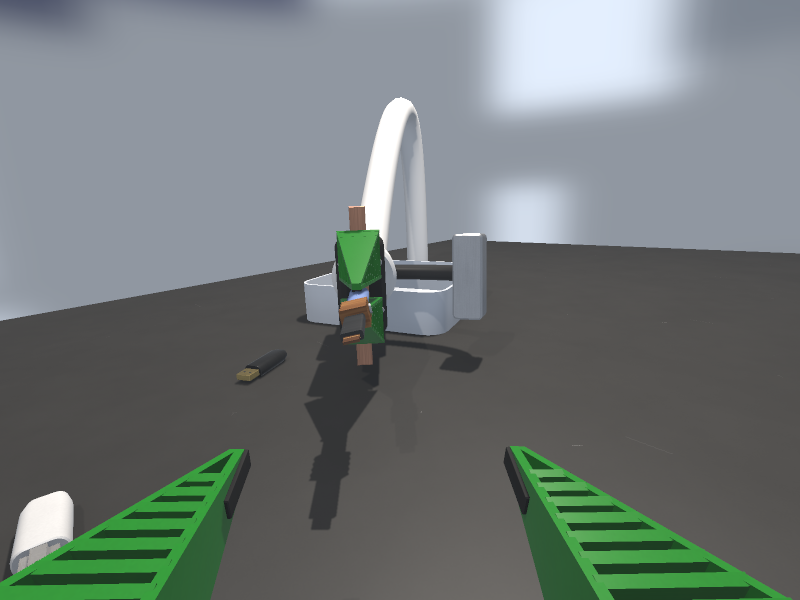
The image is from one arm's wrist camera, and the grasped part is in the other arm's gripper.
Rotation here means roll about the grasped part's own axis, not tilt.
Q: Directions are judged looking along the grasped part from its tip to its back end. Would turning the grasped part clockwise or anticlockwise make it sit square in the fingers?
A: clockwise
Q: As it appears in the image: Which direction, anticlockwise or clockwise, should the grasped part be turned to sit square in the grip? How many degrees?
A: clockwise, 11°
